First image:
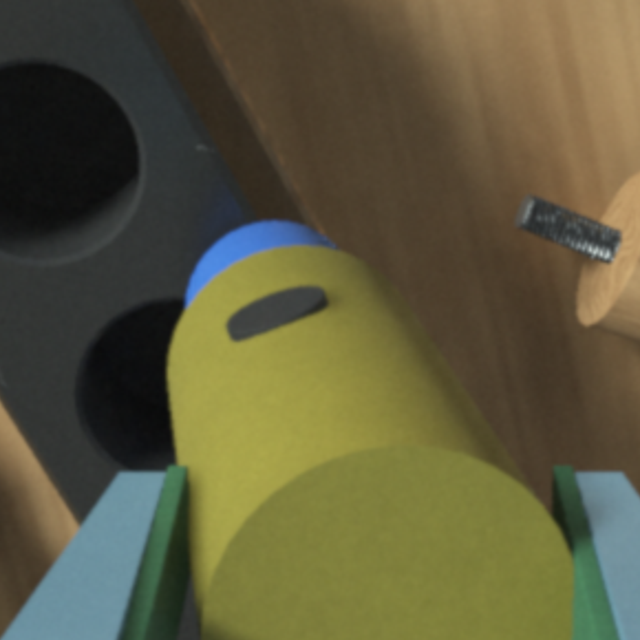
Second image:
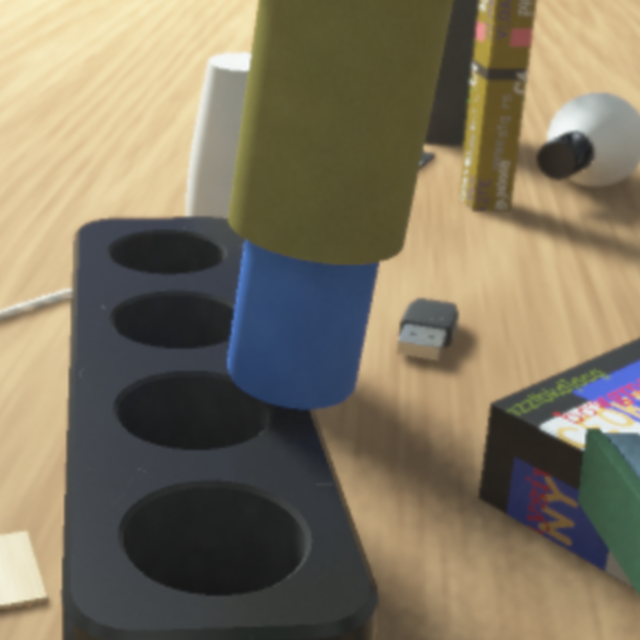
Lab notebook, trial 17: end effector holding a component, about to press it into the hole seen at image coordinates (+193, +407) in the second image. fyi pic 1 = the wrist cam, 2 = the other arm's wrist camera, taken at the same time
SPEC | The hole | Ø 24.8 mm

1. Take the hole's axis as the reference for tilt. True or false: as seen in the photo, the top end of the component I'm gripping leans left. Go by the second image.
False
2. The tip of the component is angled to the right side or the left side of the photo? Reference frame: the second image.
It is angled to the left side.
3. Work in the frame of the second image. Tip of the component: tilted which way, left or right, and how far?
6° to the left
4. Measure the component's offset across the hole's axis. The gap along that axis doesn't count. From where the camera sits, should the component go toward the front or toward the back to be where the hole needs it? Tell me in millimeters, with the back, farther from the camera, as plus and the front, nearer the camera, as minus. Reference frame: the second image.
-8 mm
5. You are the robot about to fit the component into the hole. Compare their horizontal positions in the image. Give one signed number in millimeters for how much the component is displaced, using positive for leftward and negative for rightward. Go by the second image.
-16 mm
